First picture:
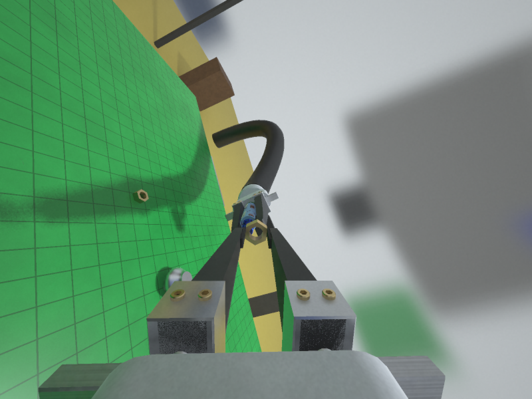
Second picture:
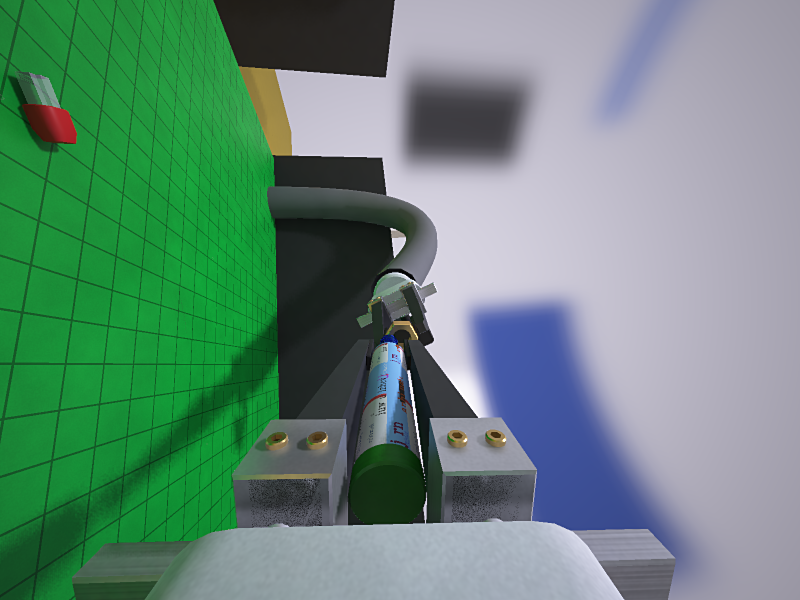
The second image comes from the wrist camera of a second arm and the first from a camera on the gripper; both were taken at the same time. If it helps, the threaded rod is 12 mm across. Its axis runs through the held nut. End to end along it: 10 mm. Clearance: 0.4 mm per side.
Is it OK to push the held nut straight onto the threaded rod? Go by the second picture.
No. Move the held nut 9 mm left and 1 mm away from the camera. Then guide it straight on.
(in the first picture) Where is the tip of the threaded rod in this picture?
(247, 231)
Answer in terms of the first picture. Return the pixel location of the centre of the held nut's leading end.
(256, 230)
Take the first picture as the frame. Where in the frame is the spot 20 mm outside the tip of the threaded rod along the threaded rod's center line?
(245, 238)
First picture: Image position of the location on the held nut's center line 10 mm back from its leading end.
(256, 233)
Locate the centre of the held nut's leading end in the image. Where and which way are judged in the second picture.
(401, 338)
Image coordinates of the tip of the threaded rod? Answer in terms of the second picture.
(388, 342)
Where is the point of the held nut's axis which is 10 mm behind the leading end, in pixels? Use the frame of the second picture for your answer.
(401, 334)
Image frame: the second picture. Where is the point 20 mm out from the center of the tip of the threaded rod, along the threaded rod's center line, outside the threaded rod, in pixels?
(388, 334)
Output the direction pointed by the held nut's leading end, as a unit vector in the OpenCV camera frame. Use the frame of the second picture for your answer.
[0.04, 0.16, -0.99]
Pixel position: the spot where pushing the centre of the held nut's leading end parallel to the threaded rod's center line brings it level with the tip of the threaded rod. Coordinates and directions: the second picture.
(402, 339)
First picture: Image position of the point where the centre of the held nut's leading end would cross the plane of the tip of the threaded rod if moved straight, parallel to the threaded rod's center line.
(256, 229)
